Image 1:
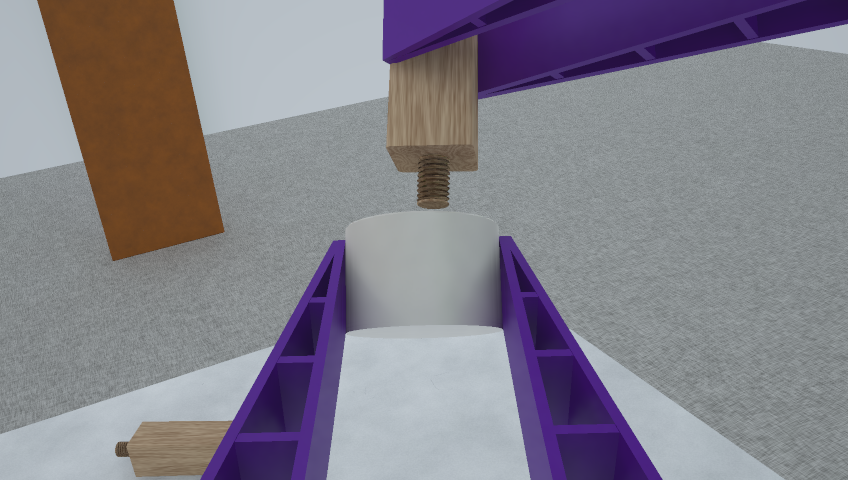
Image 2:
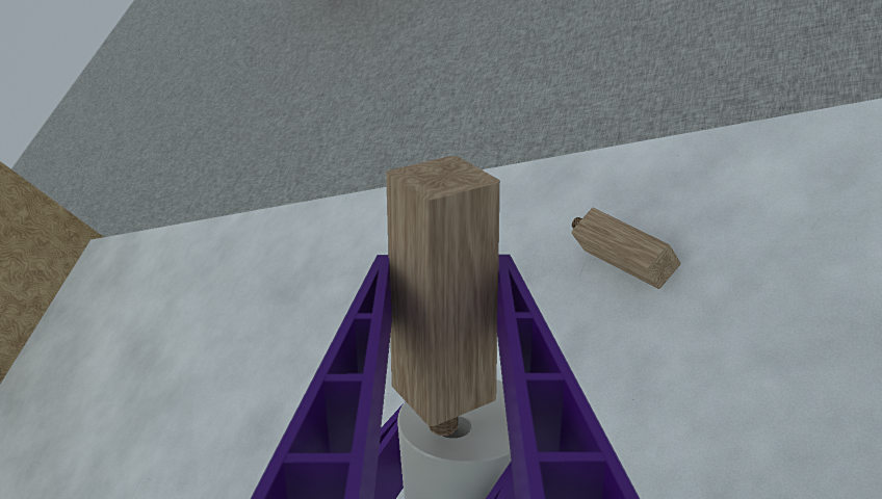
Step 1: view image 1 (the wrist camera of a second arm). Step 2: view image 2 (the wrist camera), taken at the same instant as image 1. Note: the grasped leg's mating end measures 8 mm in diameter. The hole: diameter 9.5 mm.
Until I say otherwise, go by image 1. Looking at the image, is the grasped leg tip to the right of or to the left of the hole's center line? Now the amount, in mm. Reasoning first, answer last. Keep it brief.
Leading end at (433,205), hole at (426,223)
Gap along the axis ≈ 3.3 mm
Pushed straight in, it lands at (433,218)
Its miss has a component of 7.0 px to the right
Scale that way ≈ 4.15 px/mm
Offset = 7.0 / 4.15 = 1.7 mm
So: 1.7 mm right
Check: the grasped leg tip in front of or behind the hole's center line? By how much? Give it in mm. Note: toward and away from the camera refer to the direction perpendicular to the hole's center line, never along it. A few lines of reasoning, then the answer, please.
Image 1: leading end at (433,205), hole at (426,223)
Image 2: leading end at (443,426), hole at (453,425)
Let g be the gap along the axis, d the offset away from image 1's camera, and s the offset to the right in image 1
s ≈ 1.7 mm
In image 1 it looks 4.3 mm out along the axis: 0.98 g - 0.22 d = 4.3
In image 2 it looks -2.7 mm across the axis (right is positive): 0.79 d + 0.61 s = -2.7
Solving: g = 3.3 mm, d = -4.7 mm
So: 4.7 mm in front
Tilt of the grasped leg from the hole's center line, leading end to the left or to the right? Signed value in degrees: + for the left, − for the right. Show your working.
Leading end at (433,205)
30 mm back along its center line: (435,87)
If it were straight, that would be at (429,87)
The difference has a component of 5.7 px to the right
At about 4.05 px/mm, that's 5.7 / 4.05 = 1.4 mm
Its rear end leans asin(1.4 / 30) = 3° that way, so its leading end points to the left
So: 3
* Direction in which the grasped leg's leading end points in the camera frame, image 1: [-0.02, 0.98, -0.21]
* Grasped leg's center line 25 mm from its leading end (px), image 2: (443,348)
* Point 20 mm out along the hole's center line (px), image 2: (450,364)
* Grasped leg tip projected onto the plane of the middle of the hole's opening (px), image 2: (444,436)
